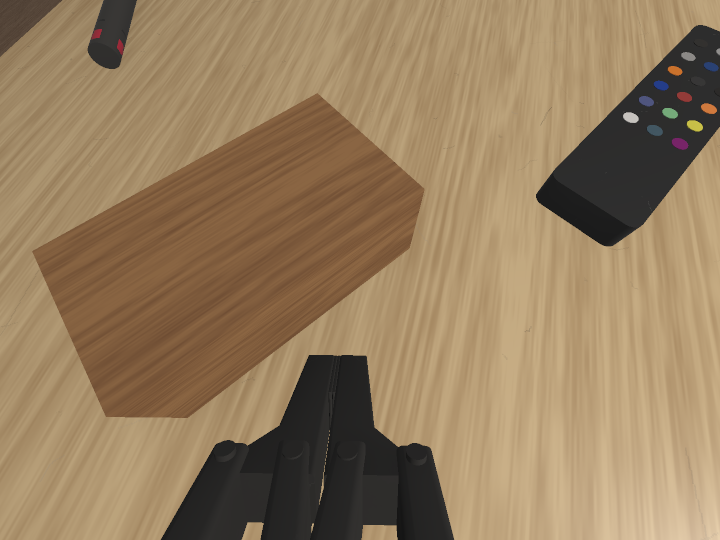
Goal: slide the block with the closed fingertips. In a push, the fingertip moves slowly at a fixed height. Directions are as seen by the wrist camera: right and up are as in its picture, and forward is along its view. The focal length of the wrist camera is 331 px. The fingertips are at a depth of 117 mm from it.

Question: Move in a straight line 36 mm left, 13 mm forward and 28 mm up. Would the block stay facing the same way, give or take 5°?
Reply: No

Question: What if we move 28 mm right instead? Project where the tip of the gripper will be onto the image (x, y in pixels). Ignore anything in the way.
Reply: (416, 373)
